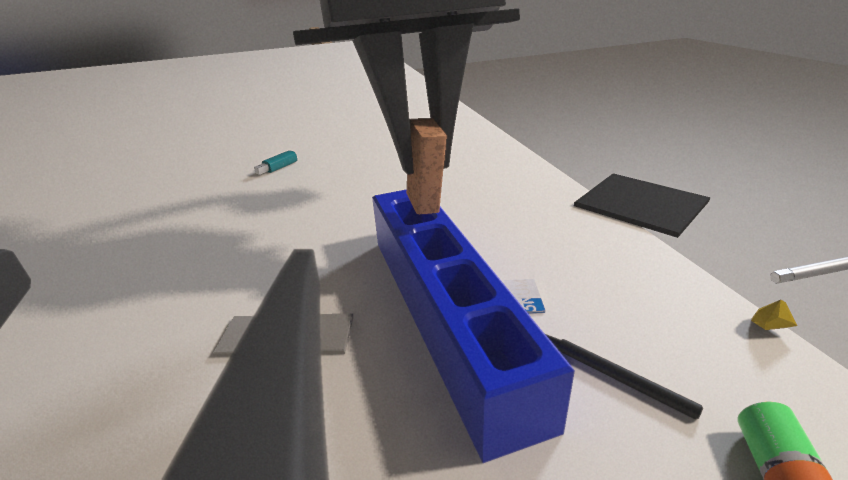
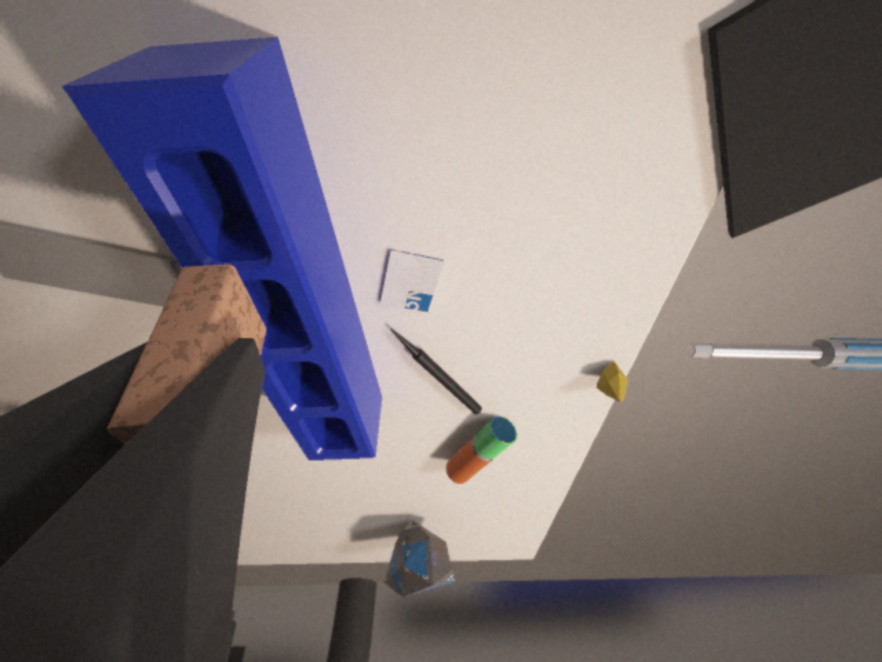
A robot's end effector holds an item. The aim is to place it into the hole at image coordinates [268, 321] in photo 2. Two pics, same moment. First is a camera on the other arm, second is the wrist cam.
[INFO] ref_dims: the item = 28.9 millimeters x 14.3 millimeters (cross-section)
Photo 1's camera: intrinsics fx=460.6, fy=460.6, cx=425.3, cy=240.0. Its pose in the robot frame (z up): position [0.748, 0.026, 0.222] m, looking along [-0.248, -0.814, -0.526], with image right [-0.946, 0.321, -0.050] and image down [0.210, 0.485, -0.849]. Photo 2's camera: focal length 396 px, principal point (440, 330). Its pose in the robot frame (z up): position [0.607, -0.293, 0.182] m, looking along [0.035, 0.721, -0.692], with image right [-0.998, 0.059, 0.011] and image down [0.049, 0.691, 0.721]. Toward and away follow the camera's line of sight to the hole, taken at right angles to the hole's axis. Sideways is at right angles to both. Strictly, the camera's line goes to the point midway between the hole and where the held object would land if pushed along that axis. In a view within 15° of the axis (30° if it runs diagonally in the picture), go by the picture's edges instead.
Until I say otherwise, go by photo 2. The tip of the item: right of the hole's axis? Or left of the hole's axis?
left
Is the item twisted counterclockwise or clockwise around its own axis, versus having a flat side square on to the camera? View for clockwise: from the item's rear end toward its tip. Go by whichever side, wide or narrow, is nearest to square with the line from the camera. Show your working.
Across its tip, its midline runs from (202, 304) to (252, 300)
Square to the camera, that would run from (200, 294) to (252, 309)
So it's rolled about 32° counterclockwise
Final answer: counterclockwise
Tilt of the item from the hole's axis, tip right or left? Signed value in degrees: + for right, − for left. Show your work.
Tip at (227, 302)
20 mm back along its center line: (210, 355)
If it were straight, that would be at (200, 353)
The difference has a component of 10.1 px right
At about 4.24 px/mm, that's 10.1 / 4.24 = 2.4 mm
Its rear end leans asin(2.4 / 20) = 7° that way, so its tip points left
Final answer: -7
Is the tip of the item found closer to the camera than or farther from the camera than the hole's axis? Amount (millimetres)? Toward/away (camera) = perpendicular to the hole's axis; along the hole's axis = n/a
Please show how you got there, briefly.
Photo 2: tip at (227, 302), hole at (268, 321)
Photo 1: tip at (422, 201), hole at (435, 240)
Let g be the gap along the axis, d the offset away from photo 2's camera, and s the offset to the right in photo 2
s ≈ -13.6 mm
In photo 2 it looks -1.1 mm out along the axis: 0.75 g + 0.65 d + 0.04 s = -1.1
In photo 1 it looks 24.2 mm out along the axis: 0.85 g - 0.5 d - 0.18 s = 24.2
Solving: g = 14.9 mm, d = -18.1 mm
Final answer: closer, 18.1 mm
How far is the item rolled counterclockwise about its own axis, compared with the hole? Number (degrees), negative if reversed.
-3
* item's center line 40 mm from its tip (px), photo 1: (426, 140)
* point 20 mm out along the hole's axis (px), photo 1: (433, 210)
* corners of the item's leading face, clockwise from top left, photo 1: (405, 191), (427, 190), (440, 212), (416, 214)
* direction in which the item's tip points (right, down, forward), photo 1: [-0.06, 0.83, 0.55]
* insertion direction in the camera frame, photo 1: [0.05, 0.85, 0.53]
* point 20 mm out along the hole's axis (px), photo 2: (251, 363)
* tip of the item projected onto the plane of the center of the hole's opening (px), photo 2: (244, 271)
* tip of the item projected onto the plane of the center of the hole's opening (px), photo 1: (423, 223)
